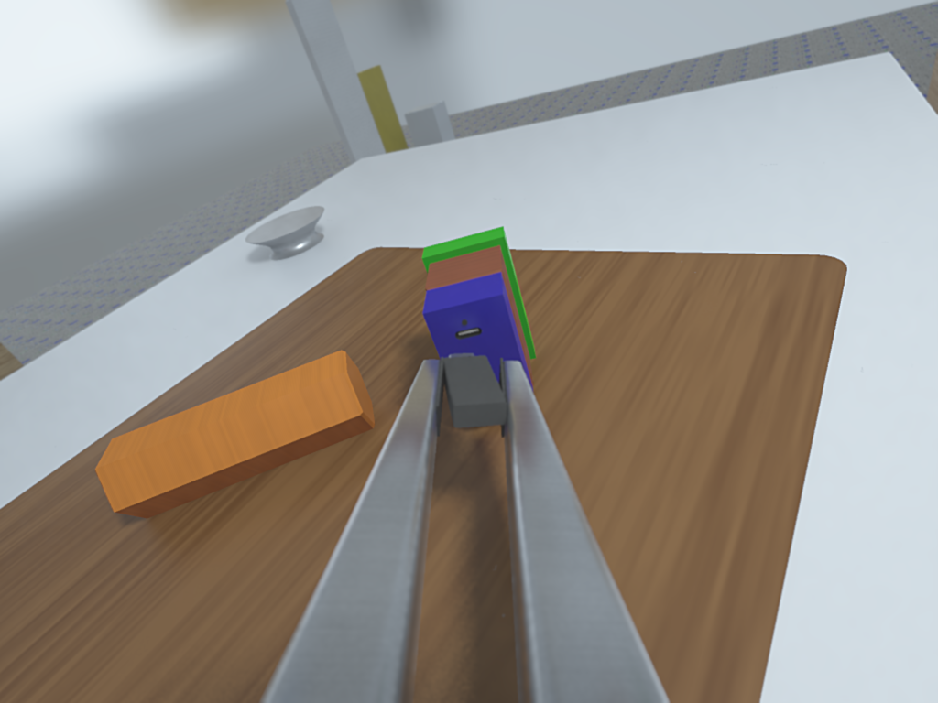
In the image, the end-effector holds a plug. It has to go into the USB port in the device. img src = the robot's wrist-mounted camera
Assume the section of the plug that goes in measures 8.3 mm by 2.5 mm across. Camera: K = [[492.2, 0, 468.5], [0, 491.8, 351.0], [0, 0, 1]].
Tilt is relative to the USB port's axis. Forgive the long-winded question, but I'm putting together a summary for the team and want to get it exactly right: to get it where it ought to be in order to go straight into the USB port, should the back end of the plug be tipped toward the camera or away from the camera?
Away
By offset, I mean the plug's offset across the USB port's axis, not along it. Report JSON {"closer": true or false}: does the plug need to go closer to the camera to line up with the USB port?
{"closer": true}
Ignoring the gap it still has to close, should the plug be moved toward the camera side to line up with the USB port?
Yes
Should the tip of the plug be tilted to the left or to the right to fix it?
The tip should be tilted to the right.
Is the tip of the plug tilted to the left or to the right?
The tip is tilted to the left.
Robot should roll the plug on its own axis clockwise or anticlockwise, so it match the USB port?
anticlockwise
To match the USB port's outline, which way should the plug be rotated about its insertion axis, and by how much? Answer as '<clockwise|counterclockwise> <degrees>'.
counterclockwise 17
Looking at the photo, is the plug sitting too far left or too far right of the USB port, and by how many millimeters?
Too far left, 1.9 mm
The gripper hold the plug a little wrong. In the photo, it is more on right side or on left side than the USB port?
Left side
